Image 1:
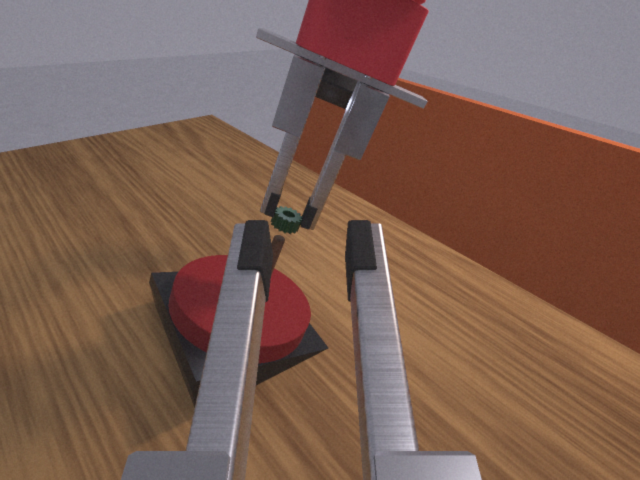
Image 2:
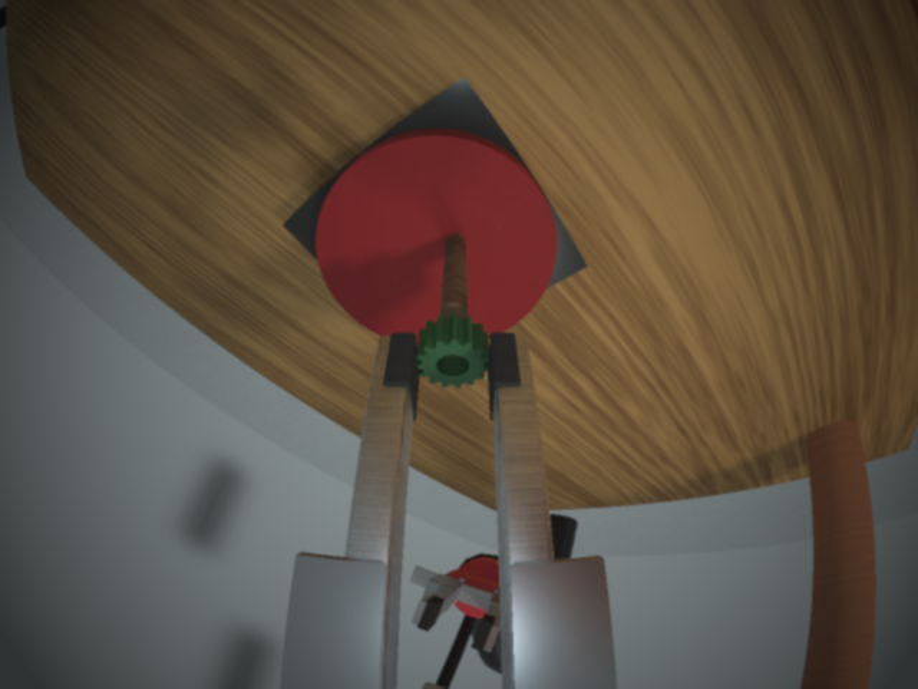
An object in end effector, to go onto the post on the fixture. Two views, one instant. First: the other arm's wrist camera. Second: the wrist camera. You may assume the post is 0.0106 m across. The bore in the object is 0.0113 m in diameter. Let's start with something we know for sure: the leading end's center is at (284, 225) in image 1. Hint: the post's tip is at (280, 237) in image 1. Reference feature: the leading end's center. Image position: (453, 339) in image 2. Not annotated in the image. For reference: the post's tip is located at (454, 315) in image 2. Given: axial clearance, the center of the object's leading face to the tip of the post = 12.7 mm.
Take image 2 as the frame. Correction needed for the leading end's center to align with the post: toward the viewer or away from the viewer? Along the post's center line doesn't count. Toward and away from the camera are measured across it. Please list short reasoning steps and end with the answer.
Image 2: leading end at (453, 339), post at (454, 315)
Image 1: leading end at (284, 225), post at (280, 237)
Let g be the gap along the axis, d the offset away from image 2's camera, and s the offset to the right in image 2
s ≈ -0.2 mm
In image 2 it looks 8.8 mm out along the axis: 0.6 g + 0.8 d = 8.8
In image 1 it looks 10.8 mm out along the axis: 0.9 g - 0.43 d + 0.02 s = 10.8
Solving: g = 12.7 mm, d = 1.5 mm
Answer: Toward
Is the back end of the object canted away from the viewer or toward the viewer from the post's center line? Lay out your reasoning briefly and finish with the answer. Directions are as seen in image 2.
If it were straight, the object would be seen about 40° from end-on
It's seen about 46° from end-on
Its back end leans 46 - 40 = 6° away from the viewer, so its leading end points toward the viewer
Answer: Away
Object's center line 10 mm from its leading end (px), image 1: (287, 216)
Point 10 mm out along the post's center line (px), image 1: (283, 227)
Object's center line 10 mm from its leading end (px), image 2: (452, 360)
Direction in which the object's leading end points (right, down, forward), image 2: [0.00, -0.74, 0.67]
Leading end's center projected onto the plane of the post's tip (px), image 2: (453, 318)
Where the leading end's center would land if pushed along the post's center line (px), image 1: (279, 237)
